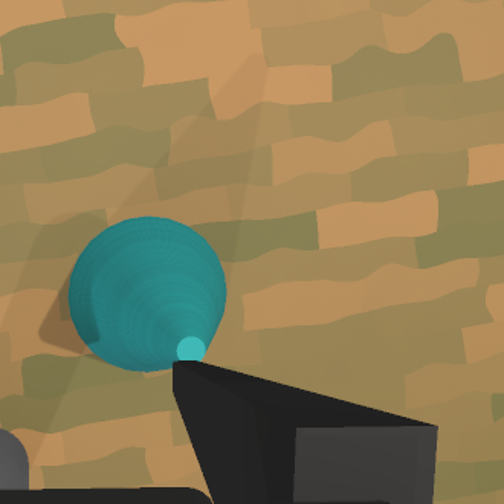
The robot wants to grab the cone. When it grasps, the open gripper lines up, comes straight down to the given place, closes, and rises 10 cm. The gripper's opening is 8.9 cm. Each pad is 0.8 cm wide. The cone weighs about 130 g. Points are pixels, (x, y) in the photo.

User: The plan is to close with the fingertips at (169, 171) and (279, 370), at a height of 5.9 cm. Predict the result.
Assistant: The fingers miss it, and close on air.
